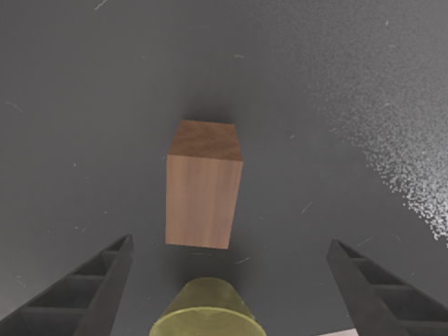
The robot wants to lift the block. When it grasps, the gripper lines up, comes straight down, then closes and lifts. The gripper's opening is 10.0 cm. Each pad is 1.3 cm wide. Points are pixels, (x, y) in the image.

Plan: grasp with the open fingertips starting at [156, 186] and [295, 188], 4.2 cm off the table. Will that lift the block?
Yes.
